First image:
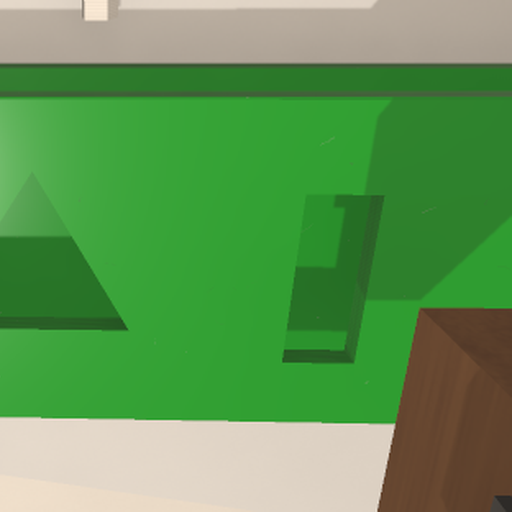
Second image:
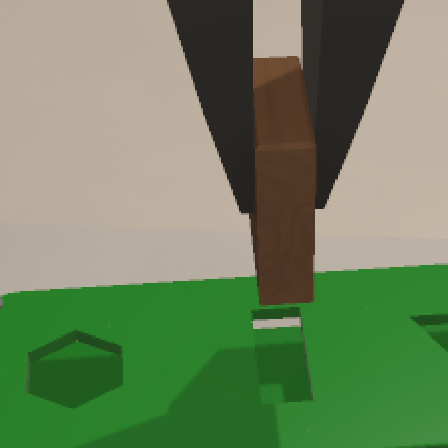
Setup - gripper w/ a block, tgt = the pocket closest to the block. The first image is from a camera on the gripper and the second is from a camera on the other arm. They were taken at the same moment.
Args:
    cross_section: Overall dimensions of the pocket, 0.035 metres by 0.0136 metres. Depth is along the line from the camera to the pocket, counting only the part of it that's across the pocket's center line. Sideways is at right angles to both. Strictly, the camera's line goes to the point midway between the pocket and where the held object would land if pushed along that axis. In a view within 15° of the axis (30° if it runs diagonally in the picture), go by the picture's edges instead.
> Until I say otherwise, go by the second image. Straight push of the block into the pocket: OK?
Yes. It's lined up and straight, so push it straight in.
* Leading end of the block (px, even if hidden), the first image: (440, 413)
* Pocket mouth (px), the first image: (331, 282)
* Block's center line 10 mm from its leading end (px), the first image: (490, 471)
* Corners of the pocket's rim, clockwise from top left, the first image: (306, 194), (384, 195), (354, 363), (281, 362)
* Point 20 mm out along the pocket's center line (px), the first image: (388, 350)
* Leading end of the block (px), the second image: (280, 259)
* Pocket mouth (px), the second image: (281, 353)
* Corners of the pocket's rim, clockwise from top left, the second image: (251, 310), (299, 307), (313, 400), (261, 404)
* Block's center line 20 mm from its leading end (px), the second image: (279, 195)
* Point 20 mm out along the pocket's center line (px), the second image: (281, 299)
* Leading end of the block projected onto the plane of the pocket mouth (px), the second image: (281, 353)
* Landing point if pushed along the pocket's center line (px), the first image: (331, 283)
